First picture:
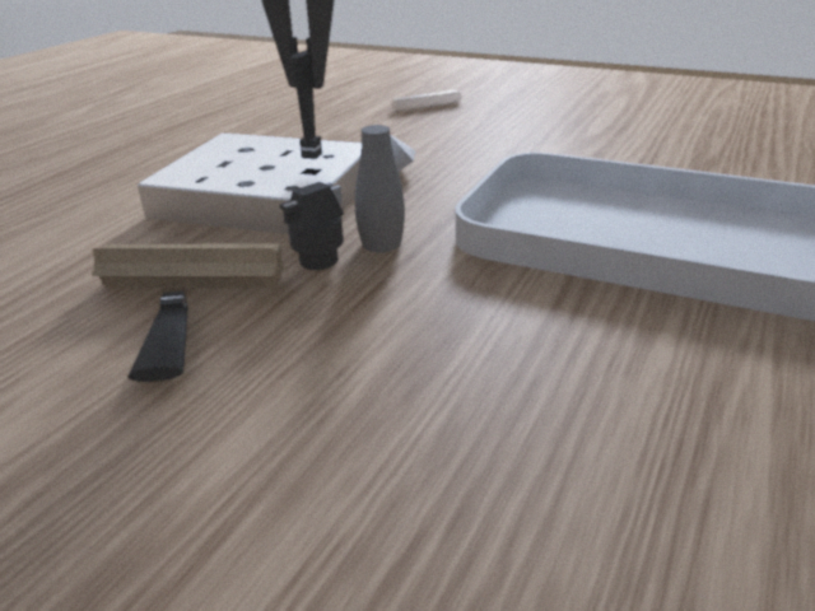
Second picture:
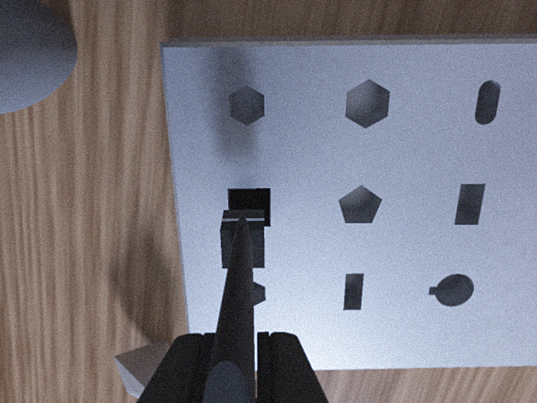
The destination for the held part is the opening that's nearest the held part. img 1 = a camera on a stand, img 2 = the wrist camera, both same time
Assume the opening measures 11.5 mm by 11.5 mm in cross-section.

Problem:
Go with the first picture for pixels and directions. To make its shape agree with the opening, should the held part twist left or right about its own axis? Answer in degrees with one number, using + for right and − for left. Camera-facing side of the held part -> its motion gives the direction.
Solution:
0
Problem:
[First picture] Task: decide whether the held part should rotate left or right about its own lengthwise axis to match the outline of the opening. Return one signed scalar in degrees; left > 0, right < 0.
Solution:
0
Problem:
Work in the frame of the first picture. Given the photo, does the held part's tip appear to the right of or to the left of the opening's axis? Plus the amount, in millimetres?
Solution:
1.5 mm right
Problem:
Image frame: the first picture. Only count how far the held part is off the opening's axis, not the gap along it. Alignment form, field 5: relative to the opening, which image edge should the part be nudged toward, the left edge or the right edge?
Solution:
Left edge
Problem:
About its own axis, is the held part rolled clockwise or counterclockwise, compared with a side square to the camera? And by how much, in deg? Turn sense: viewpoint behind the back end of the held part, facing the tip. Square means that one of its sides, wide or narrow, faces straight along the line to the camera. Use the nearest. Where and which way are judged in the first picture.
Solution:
Unclear from this view: probably between 36° clockwise and 0°. A closer look or another angle would help.
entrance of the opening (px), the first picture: [311, 171]
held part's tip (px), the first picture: [312, 156]
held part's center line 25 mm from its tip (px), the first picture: [307, 115]
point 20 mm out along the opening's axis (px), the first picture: [307, 139]
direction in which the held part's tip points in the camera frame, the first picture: [0.03, 0.85, 0.52]
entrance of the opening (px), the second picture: [249, 208]
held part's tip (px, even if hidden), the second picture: [244, 226]
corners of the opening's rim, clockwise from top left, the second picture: [227, 188], [270, 188], [270, 226], [229, 227]
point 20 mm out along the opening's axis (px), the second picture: [247, 242]
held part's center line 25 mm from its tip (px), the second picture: [240, 281]
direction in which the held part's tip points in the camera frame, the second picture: [-0.02, -0.39, 0.92]
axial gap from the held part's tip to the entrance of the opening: 9.3 mm
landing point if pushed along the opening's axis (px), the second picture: [245, 211]
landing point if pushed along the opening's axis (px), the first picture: [313, 171]
